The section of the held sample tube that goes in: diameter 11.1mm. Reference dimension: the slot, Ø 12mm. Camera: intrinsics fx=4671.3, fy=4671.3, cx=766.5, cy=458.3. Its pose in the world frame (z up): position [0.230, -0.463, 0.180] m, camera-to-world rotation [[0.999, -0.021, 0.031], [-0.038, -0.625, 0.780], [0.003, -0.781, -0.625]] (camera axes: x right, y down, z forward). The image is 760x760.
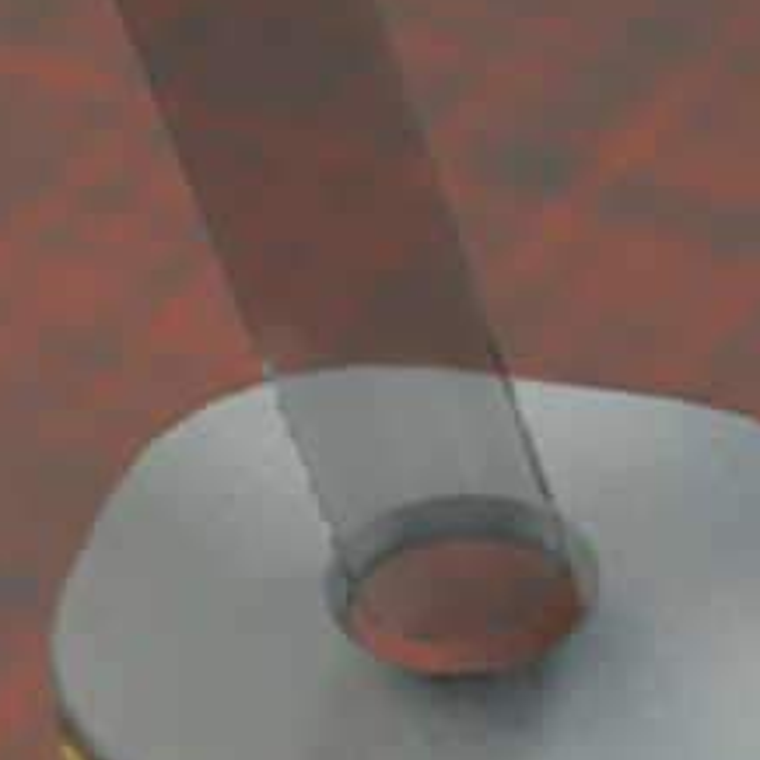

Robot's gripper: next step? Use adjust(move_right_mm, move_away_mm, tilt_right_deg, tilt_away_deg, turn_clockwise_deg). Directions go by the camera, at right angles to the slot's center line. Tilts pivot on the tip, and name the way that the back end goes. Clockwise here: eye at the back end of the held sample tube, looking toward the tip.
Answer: adjust(0.0, 1.7, 14, 2, 0)
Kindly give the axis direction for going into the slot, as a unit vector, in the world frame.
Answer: [0.00, 0.00, -1.00]
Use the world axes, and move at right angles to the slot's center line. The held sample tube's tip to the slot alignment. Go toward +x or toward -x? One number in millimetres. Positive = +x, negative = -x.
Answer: -0.1
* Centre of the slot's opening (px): (463, 581)
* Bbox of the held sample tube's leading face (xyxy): [368, 503, 558, 642]
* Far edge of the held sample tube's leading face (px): (459, 506)
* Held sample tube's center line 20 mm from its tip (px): (350, 274)
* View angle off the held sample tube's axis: 49°
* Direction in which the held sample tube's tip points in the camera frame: [0.23, 0.73, 0.65]
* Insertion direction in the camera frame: [0.00, 0.78, 0.62]
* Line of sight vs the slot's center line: 50°
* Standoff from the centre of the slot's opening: 2.1 mm
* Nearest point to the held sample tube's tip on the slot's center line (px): (461, 550)
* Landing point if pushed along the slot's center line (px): (464, 602)
